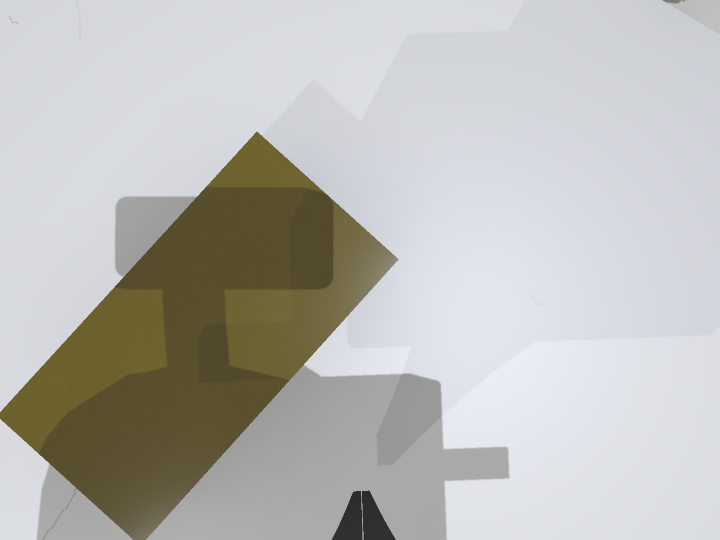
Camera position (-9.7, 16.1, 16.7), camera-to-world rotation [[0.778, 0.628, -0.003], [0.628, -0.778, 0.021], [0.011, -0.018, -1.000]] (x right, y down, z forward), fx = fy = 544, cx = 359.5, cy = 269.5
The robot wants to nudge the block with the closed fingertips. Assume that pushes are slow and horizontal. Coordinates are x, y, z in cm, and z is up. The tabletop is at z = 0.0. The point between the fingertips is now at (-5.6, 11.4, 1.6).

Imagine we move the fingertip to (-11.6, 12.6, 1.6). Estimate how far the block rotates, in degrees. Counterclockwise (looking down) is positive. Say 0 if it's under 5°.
0

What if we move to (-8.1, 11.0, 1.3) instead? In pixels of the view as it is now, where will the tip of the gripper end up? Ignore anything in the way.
(282, 456)
